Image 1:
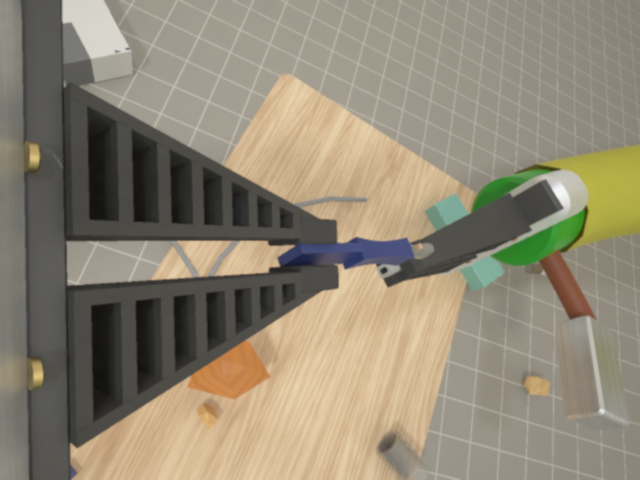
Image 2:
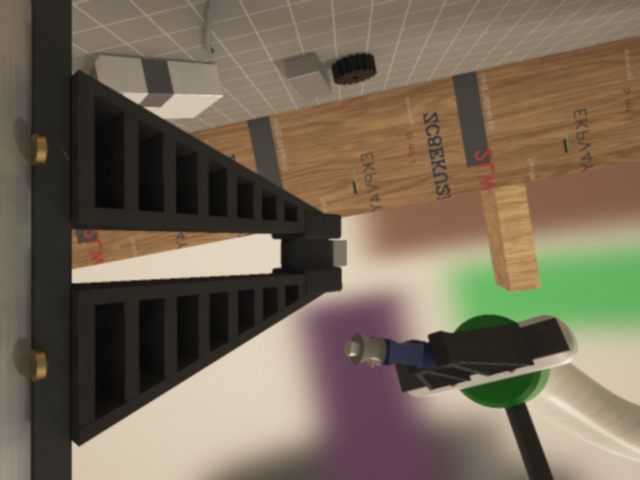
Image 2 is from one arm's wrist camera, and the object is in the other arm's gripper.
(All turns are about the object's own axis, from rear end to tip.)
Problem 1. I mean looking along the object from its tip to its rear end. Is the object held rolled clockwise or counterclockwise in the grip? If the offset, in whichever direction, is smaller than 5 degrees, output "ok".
clockwise
